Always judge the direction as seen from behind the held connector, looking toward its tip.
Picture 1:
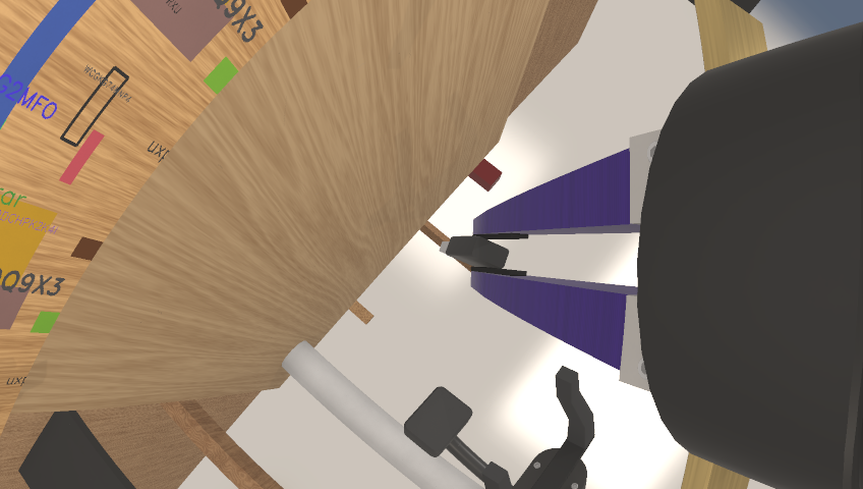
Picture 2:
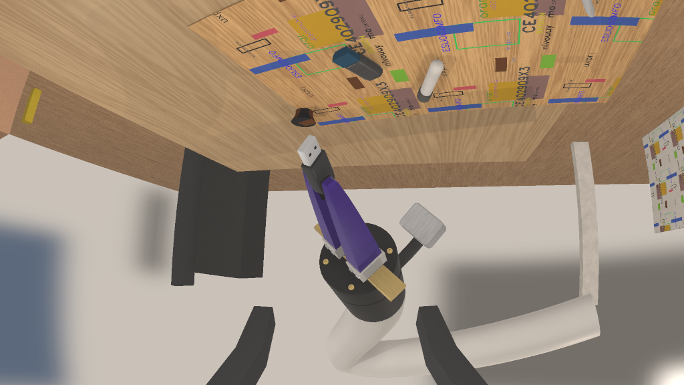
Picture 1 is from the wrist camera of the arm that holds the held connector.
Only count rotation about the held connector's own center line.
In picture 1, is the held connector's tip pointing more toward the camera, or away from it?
Away
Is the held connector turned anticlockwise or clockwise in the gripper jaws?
Clockwise
